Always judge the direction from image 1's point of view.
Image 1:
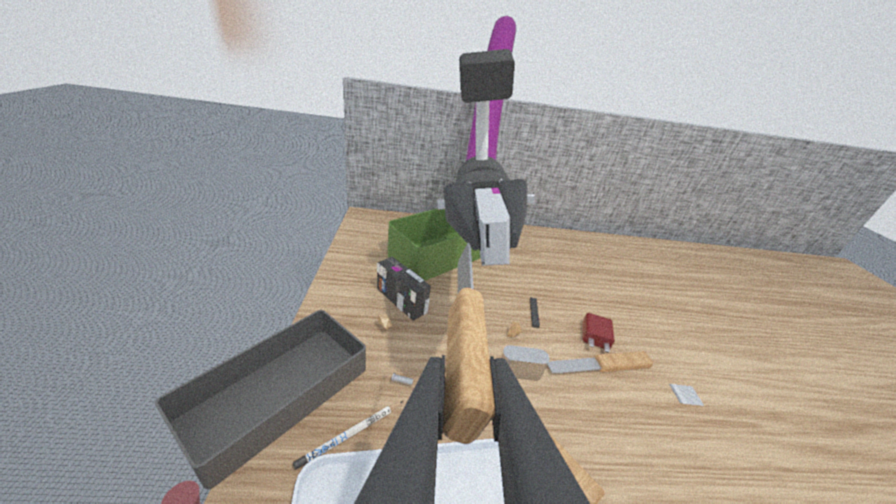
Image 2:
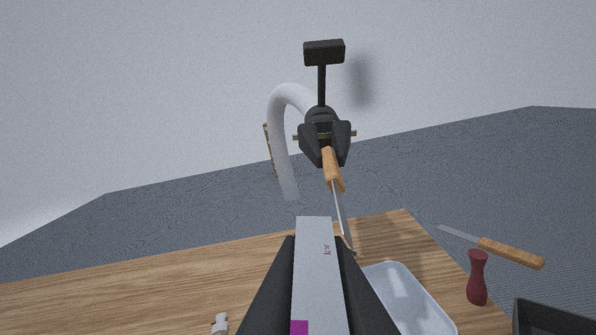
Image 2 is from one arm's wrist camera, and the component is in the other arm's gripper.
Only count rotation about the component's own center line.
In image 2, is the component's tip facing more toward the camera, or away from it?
toward

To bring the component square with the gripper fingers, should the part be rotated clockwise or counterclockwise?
counterclockwise

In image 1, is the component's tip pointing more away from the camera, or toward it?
away

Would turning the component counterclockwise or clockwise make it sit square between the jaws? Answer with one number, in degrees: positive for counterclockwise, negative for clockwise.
24.5
